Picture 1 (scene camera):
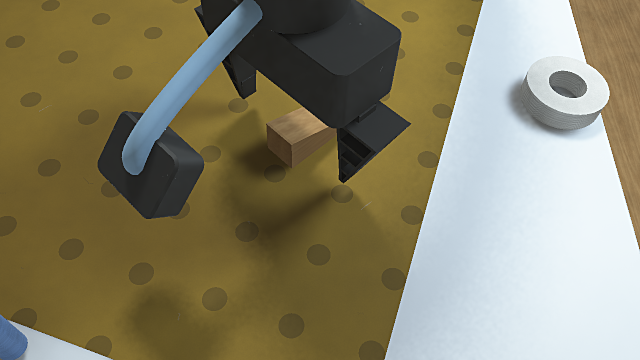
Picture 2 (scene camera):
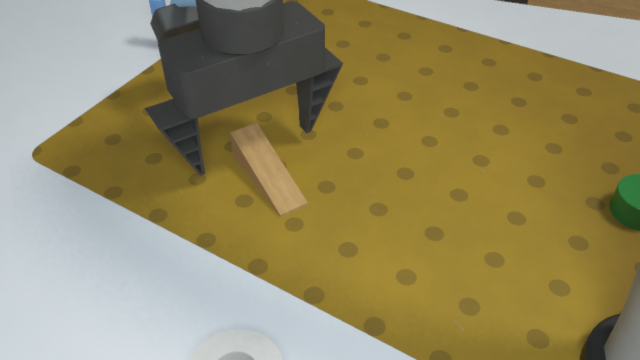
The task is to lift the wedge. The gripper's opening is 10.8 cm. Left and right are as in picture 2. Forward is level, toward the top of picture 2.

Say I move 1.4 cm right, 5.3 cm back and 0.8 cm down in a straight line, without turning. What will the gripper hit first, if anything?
Nothing
